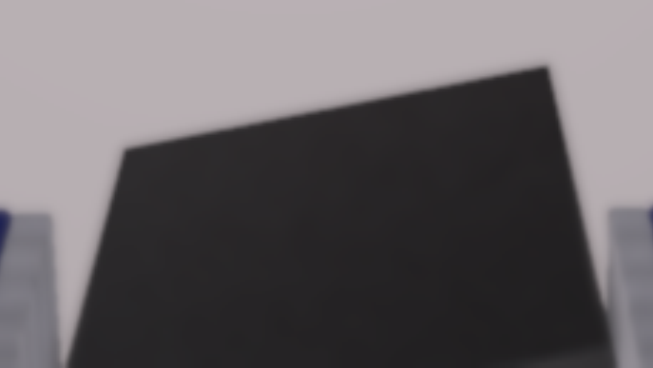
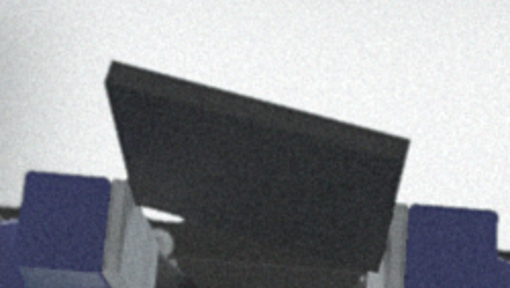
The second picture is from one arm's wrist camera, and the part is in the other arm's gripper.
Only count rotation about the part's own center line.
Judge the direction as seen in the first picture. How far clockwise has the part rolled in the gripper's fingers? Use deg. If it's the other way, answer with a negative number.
-11
